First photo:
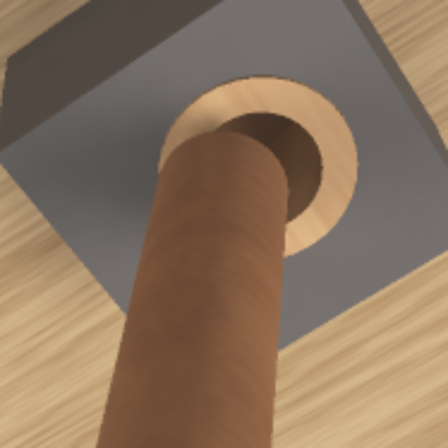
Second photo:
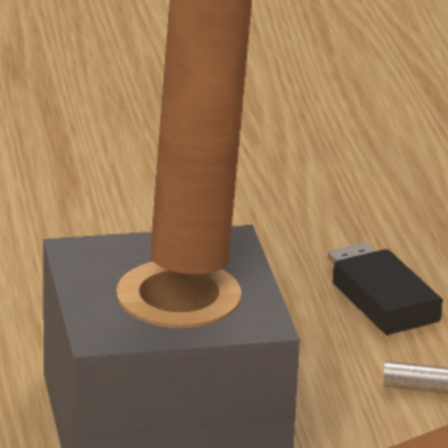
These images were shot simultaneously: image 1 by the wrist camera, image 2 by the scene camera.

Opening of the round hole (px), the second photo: [179, 291]
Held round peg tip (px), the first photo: [222, 192]
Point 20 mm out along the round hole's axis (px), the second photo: [180, 228]
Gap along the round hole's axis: 7 mm
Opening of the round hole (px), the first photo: [258, 173]
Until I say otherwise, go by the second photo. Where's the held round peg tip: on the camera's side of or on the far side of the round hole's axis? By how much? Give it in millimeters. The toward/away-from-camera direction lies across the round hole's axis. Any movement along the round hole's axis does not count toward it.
Far side, 6 mm
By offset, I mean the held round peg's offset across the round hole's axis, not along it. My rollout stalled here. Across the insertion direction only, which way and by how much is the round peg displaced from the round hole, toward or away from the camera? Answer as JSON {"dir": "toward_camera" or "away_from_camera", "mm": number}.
{"dir": "away_from_camera", "mm": 6}
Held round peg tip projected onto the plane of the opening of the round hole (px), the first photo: [219, 173]
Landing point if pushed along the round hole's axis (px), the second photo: [188, 279]
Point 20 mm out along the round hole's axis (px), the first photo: [270, 226]
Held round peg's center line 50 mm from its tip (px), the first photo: [199, 350]
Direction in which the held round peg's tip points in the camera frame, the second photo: [-0.09, 0.92, 0.37]
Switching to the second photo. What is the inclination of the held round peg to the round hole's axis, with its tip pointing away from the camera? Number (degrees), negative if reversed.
-7
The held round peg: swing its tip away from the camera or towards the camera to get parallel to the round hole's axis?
Away
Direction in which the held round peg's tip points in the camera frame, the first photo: [0.07, -0.55, 0.83]
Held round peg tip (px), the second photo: [189, 257]
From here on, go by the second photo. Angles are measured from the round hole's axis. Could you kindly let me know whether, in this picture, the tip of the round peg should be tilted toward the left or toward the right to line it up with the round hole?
The tip should be tilted toward the right.
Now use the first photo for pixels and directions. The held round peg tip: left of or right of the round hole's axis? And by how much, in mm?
Left, 7 mm
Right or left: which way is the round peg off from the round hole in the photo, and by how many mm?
Left, 7 mm
